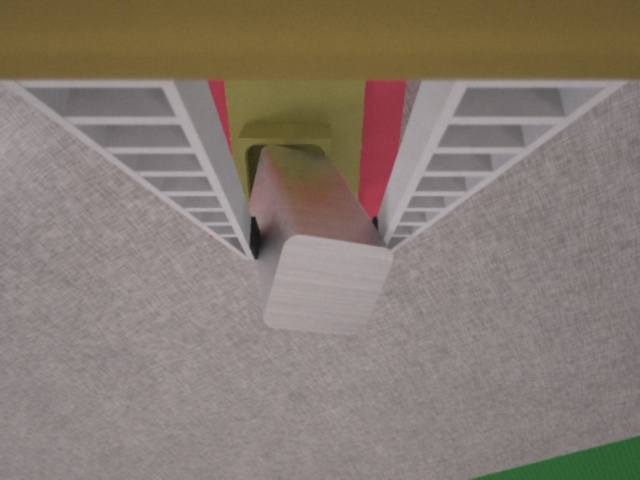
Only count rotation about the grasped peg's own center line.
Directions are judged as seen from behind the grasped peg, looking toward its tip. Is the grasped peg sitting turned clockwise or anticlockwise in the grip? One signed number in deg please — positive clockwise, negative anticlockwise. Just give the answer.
16
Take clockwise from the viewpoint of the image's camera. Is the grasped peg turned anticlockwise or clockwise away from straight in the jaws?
Clockwise
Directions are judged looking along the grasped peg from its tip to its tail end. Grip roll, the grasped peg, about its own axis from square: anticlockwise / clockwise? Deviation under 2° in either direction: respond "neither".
Anticlockwise
